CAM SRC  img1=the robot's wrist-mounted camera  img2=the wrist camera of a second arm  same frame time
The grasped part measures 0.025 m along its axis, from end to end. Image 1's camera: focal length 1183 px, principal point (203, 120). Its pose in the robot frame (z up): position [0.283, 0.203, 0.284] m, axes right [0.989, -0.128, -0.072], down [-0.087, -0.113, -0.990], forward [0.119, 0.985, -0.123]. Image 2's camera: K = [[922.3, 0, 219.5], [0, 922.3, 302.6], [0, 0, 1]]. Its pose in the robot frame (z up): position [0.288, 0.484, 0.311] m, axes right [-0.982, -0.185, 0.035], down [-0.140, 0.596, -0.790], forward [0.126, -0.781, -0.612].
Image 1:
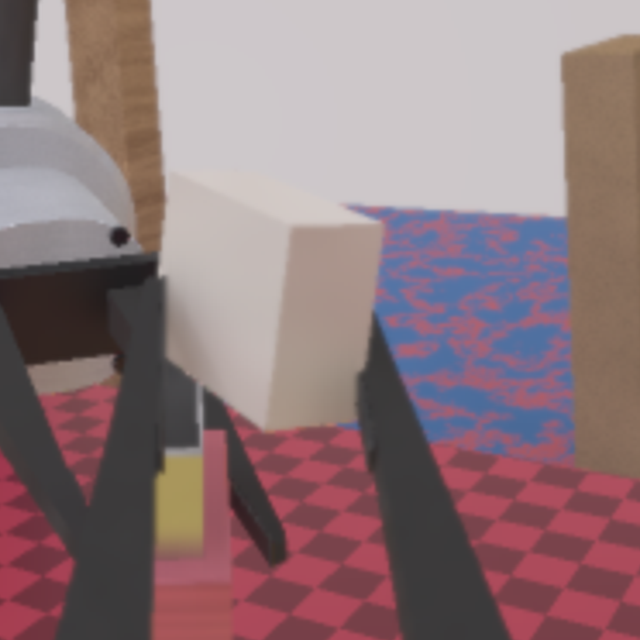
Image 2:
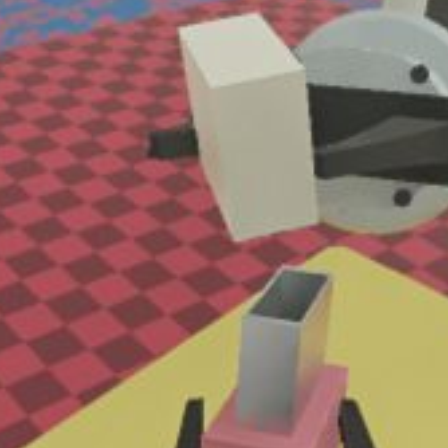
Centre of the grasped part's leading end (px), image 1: (247, 382)
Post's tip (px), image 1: (171, 398)
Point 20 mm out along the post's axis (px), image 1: (168, 278)
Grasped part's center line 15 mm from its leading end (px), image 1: (261, 271)
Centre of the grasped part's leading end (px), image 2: (255, 192)
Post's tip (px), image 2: (291, 293)
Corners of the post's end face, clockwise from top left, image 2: (282, 265), (334, 273), (301, 327), (241, 317)
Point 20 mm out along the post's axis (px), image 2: (303, 168)
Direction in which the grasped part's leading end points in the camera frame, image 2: [0.14, 0.82, 0.55]
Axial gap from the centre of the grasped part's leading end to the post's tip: 11.9 mm
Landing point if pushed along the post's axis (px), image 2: (250, 259)
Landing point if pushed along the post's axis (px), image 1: (246, 456)
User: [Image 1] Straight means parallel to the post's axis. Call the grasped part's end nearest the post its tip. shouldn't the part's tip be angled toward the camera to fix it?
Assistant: no
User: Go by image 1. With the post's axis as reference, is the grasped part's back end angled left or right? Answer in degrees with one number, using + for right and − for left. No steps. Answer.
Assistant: 7
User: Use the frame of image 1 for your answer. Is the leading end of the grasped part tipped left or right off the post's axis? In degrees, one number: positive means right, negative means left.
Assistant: -7
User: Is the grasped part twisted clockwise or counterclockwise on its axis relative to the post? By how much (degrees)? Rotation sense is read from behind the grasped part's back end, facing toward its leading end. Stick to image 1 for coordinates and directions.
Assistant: 28 degrees counterclockwise
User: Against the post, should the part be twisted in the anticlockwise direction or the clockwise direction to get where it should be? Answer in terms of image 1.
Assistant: clockwise
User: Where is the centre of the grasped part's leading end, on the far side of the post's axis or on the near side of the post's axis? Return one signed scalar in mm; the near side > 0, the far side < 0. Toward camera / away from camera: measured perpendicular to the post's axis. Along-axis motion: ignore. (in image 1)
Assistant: 12.9
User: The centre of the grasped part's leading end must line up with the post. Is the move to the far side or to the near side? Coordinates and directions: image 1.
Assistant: Far side
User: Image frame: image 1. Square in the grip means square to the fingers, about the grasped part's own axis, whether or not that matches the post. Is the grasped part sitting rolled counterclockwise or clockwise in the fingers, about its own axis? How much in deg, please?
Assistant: 28 degrees counterclockwise
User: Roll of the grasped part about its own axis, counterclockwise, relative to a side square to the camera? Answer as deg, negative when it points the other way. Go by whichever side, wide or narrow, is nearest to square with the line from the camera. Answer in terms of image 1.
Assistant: 34
